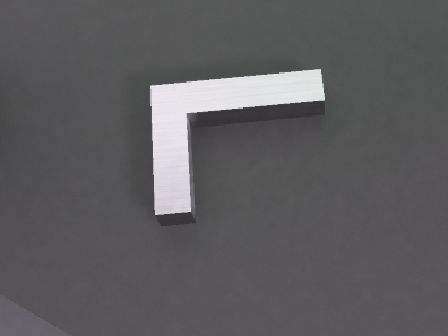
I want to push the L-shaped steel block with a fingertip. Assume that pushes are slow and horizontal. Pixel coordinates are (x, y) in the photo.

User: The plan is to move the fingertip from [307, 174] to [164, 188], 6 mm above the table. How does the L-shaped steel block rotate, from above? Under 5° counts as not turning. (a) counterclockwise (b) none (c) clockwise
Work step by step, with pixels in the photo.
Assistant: In the photo, it goes mostly left.
The center of mass is at [214, 125].
The push's line passes below the center of mass.
Pushing left, below the center of mass, turns it clockwise.
Answer: c
